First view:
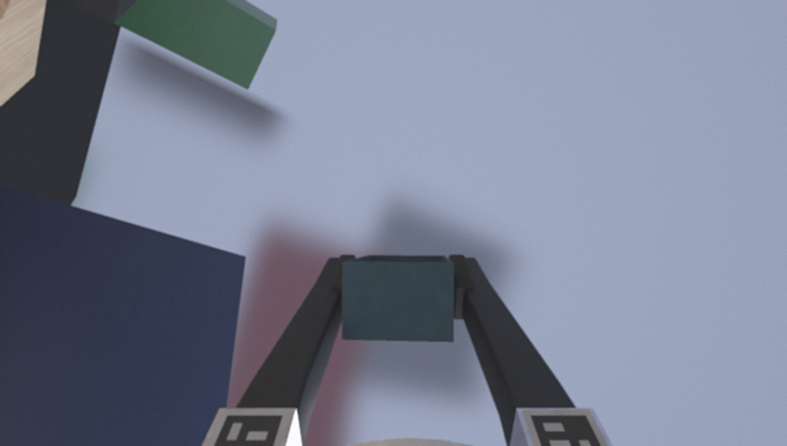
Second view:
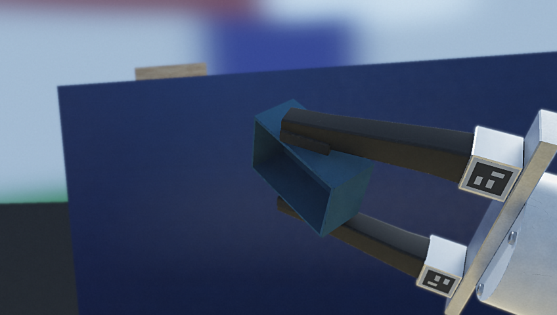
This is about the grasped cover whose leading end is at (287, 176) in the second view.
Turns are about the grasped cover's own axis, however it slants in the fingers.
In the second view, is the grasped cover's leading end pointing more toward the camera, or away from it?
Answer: Toward

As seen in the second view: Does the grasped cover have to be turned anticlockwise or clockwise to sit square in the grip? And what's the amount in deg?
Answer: Anticlockwise, 4.3°

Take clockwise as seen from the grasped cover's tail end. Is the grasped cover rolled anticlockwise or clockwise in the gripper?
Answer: Anticlockwise
